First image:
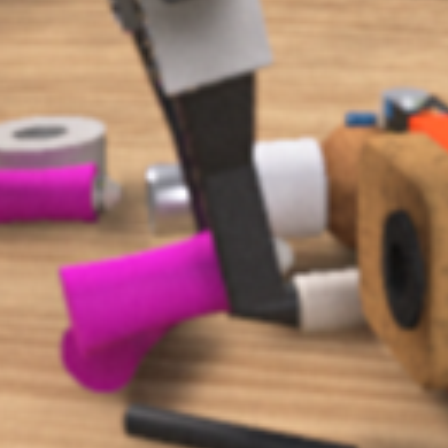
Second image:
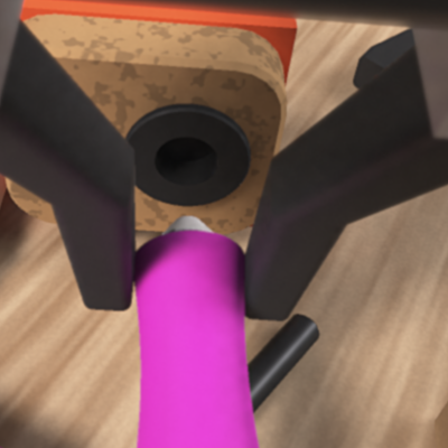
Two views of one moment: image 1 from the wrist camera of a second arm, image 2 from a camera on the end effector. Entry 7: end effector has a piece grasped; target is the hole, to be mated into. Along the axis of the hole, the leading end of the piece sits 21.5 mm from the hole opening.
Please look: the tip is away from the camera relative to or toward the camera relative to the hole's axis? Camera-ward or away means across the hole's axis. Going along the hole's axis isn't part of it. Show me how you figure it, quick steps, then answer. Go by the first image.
The first image: tip at (289, 253), hole at (397, 270)
The second image: tip at (186, 224), hole at (186, 162)
Let g be the gap along the axis, d the offset away from the first image's camera, and s the offset downward in the first image
s ≈ -5.3 mm
In the first image it looks 19.9 mm out along the axis: 0.96 g + 0.28 d = 19.9
In the second image it looks 0.5 mm across the axis (right is positive): -0.95 d + 0.32 s = 0.5
Solving: g = 21.4 mm, d = -2.3 mm
So: toward
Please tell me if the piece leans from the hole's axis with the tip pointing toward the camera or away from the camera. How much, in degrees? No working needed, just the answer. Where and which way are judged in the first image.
away, 1 deg
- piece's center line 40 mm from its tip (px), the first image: (84, 308)
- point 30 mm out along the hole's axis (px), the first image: (245, 285)
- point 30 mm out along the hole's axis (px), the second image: (180, 289)
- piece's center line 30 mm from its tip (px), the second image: (195, 411)
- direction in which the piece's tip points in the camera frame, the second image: [-0.04, -0.81, 0.59]
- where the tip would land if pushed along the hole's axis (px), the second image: (190, 137)
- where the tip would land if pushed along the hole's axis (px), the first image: (397, 243)
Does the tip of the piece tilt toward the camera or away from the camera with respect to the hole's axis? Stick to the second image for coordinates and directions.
toward
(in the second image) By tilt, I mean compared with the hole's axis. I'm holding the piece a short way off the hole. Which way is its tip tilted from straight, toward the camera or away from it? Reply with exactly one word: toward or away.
toward
